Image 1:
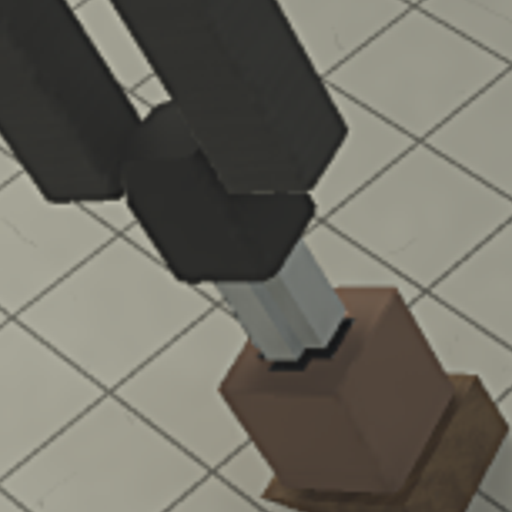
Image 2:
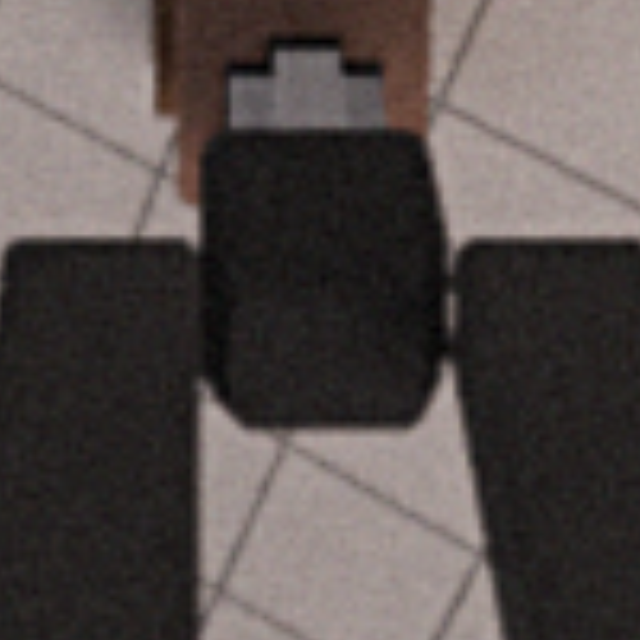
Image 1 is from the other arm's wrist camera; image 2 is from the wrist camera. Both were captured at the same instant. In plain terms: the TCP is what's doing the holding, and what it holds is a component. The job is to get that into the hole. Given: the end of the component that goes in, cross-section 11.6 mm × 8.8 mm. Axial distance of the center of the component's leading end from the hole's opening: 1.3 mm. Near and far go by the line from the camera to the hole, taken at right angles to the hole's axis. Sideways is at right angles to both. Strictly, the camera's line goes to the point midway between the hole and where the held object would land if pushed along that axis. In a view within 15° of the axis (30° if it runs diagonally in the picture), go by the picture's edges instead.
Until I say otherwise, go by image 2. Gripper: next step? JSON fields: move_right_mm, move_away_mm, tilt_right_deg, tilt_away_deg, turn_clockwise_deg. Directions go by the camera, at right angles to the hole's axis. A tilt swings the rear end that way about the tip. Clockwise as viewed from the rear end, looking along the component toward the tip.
{"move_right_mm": 0.0, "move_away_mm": 0.0, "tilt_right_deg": 0, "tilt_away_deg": 0, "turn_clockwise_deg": 0}
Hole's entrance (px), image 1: (306, 338)
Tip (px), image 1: (301, 330)
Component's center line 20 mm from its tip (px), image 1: (229, 216)
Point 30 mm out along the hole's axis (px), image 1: (195, 162)
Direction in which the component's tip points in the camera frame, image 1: [0.42, 0.62, 0.66]
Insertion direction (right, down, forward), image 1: [0.42, 0.62, 0.66]
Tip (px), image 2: (304, 110)
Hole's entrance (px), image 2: (303, 102)
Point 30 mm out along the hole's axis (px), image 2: (324, 316)
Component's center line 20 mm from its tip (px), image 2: (317, 247)
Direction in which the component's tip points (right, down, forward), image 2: [0.00, -0.35, 0.94]
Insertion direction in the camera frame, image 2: [0.00, -0.35, 0.94]
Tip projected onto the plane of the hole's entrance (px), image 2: (303, 102)
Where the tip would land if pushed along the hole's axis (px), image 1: (306, 338)
